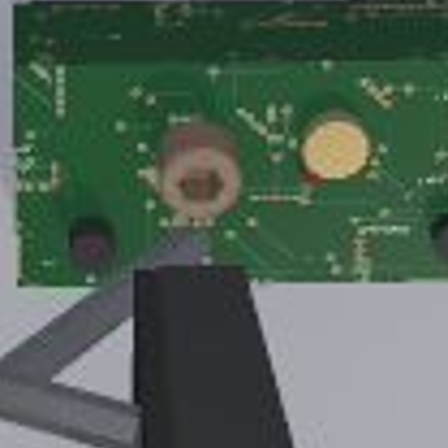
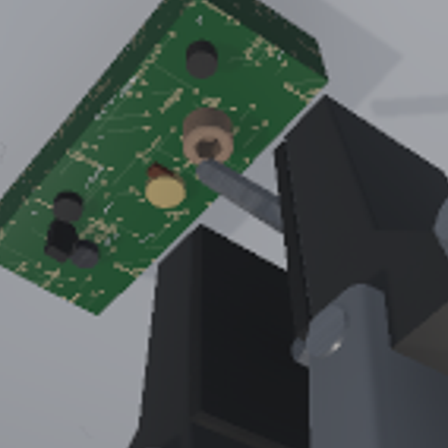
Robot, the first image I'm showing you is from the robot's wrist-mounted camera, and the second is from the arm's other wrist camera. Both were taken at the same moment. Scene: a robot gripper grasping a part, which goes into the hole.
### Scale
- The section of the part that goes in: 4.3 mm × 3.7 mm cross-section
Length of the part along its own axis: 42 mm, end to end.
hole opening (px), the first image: [200, 185]
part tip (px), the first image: [194, 241]
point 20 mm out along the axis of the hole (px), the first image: [215, 292]
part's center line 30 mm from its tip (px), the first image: [53, 348]
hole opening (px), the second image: [208, 148]
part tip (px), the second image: [206, 169]
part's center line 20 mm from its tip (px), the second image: [272, 210]
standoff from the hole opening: 8.6 mm
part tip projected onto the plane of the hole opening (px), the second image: [205, 139]
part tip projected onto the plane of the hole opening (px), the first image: [188, 197]
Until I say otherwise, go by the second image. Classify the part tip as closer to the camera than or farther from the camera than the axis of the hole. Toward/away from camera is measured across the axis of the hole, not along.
closer
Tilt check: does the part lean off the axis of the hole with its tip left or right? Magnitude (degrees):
left, 26°
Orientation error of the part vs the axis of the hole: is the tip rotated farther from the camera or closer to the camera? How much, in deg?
farther, 17°
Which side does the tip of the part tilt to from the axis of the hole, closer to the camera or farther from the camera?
farther
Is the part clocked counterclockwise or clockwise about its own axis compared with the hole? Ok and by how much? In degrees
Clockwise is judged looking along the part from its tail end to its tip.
Hard to tell from this view: probably between 7° clockwise and 21° counterclockwise. A closer look or another angle would help.
